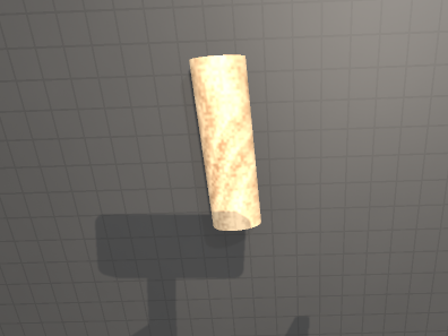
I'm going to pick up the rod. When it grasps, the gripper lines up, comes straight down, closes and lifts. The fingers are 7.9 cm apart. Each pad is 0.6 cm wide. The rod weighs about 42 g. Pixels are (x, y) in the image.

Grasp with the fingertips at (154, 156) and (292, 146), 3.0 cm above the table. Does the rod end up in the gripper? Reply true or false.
false
